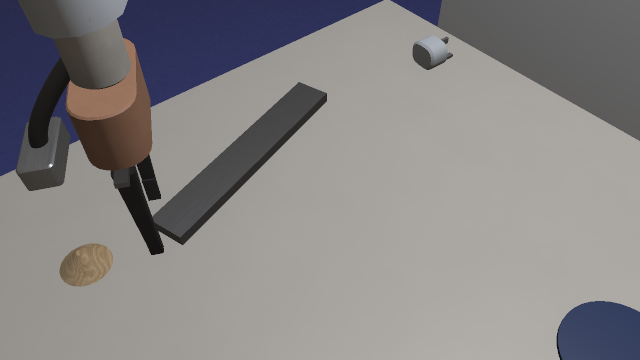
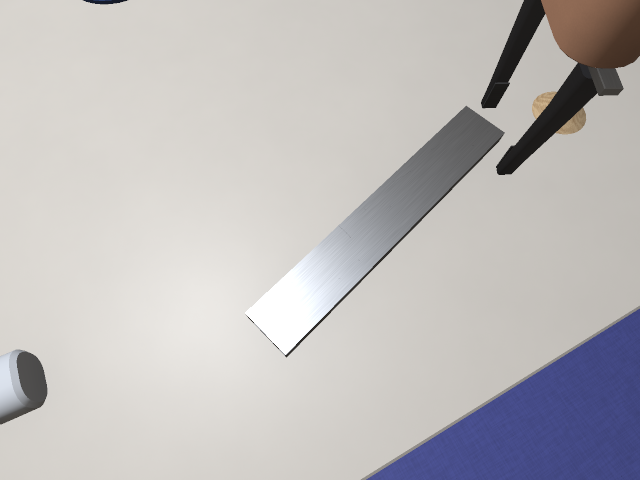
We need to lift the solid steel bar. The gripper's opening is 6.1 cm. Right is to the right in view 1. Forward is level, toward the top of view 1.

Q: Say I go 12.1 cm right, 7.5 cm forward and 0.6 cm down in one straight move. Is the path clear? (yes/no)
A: no
